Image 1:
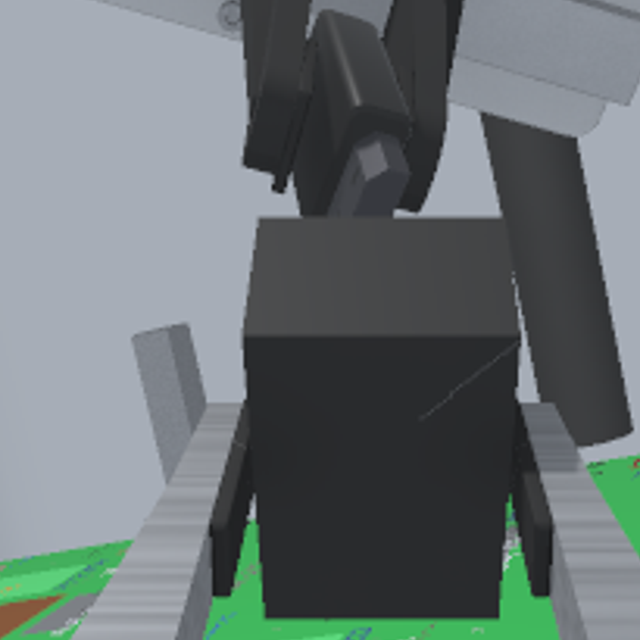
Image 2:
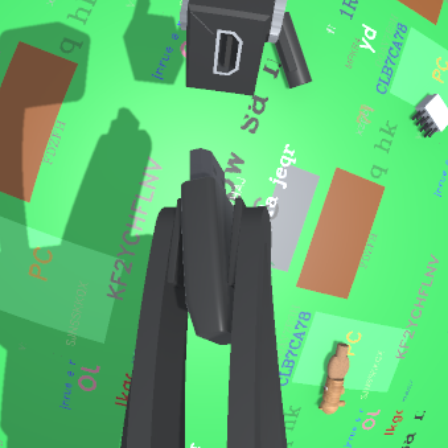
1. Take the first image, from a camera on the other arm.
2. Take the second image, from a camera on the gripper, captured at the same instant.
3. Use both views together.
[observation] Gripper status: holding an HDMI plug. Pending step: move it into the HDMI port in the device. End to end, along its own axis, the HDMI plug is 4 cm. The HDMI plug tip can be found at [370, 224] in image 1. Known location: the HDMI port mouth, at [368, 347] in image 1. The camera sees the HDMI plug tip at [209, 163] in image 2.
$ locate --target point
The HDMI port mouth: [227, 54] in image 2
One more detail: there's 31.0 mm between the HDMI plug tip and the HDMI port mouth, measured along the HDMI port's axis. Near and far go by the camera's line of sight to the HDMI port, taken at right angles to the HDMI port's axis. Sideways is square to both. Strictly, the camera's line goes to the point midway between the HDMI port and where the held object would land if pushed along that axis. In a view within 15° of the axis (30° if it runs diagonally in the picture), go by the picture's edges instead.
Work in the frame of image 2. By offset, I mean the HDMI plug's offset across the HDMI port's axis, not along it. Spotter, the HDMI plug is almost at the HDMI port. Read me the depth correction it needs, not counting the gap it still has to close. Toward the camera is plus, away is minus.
+5.4 mm
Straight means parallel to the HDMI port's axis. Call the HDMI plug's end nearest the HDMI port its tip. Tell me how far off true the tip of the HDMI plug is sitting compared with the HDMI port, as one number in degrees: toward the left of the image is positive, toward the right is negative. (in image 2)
9.3°
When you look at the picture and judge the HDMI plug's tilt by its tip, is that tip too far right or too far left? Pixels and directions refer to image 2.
The tip is too far left.
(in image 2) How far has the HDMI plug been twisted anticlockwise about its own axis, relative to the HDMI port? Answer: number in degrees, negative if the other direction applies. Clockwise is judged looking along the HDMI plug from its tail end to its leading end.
20.8
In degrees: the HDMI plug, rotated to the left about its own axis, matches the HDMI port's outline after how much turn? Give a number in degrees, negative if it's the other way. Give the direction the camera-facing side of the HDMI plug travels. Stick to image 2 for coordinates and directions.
-20.8
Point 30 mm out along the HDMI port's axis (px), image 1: [370, 185]
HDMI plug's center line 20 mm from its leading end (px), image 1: [344, 137]
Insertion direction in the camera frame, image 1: [0.00, 0.63, -0.78]
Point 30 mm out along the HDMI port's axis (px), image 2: [210, 146]
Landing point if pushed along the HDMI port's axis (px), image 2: [226, 68]
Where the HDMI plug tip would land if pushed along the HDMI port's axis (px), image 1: [368, 393]
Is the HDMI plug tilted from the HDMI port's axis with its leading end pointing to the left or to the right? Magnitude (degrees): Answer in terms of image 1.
9.4 deg right
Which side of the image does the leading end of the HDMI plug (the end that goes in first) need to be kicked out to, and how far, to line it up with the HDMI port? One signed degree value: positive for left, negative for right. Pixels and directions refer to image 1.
9.4°
